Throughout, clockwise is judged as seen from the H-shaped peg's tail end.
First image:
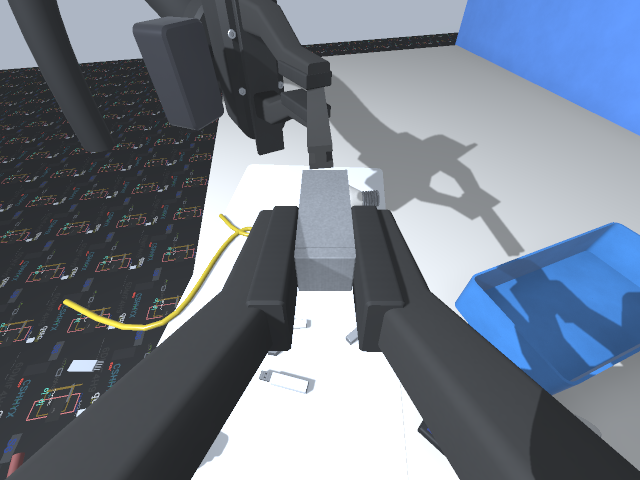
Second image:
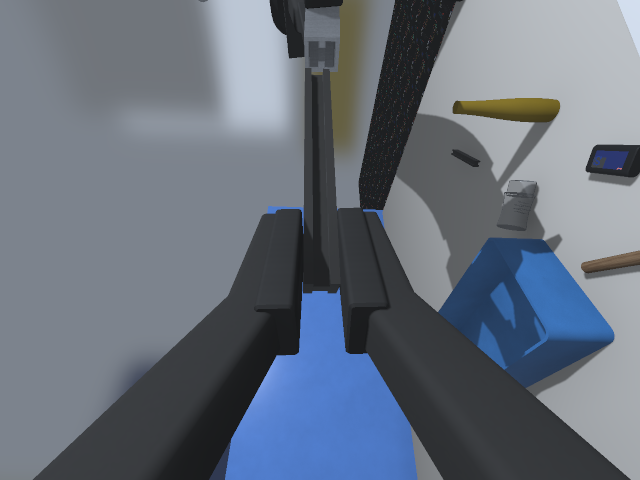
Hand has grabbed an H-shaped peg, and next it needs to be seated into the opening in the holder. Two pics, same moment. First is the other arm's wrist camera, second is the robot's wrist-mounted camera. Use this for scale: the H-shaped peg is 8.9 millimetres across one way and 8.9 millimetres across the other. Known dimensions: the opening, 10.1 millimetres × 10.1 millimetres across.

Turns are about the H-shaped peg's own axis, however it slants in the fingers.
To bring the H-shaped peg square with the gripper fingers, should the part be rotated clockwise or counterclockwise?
Counterclockwise

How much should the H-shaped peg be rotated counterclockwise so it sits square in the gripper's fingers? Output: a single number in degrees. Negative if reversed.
4
